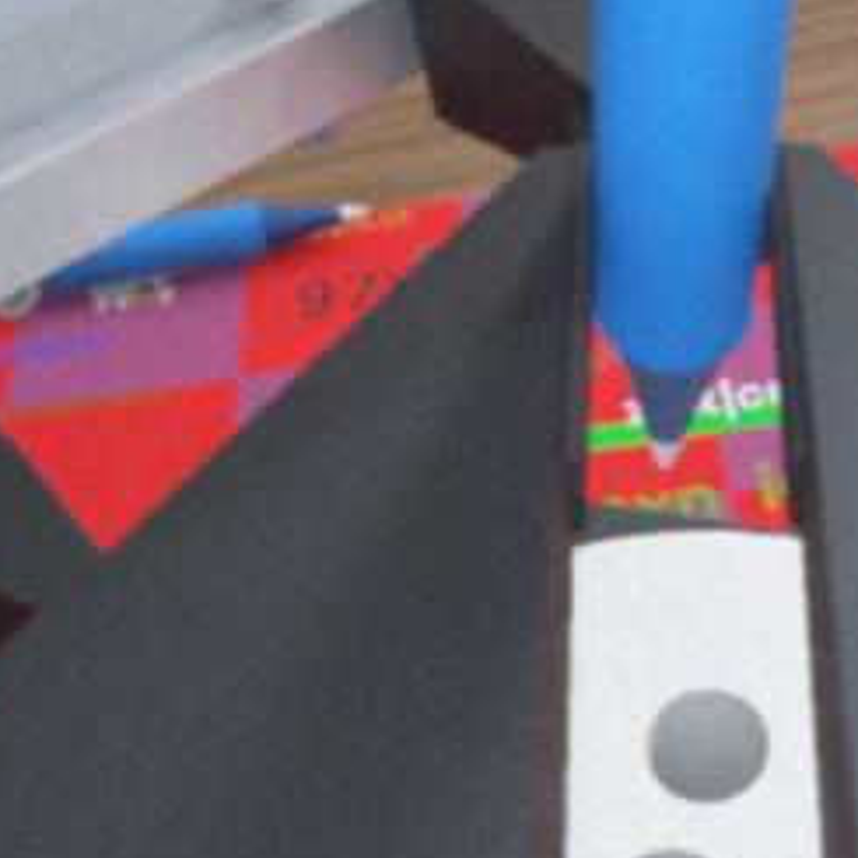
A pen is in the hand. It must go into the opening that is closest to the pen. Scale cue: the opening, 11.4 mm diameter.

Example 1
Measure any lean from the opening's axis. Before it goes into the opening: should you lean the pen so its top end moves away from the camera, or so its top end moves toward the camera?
away
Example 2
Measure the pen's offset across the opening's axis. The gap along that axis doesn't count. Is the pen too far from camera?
Yes
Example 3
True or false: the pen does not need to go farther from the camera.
True
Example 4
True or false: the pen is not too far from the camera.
False
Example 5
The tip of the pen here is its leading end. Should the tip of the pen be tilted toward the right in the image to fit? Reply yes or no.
yes
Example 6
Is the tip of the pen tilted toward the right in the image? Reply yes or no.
no
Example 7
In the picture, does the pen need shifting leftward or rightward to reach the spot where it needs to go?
It needs shifting rightward.
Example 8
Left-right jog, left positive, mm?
-2 mm
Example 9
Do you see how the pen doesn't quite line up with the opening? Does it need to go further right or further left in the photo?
It needs to go further right.
